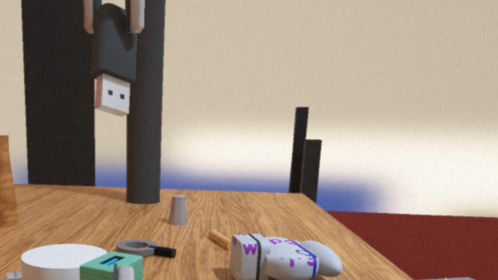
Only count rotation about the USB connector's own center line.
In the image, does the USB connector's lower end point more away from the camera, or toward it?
toward
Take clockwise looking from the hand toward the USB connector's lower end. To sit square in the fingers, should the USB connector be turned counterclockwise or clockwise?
counterclockwise
